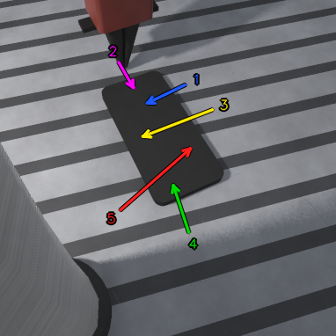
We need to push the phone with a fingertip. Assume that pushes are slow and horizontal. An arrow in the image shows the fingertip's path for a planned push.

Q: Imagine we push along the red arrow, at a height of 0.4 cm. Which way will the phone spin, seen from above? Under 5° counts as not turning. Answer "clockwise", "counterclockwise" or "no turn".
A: counterclockwise
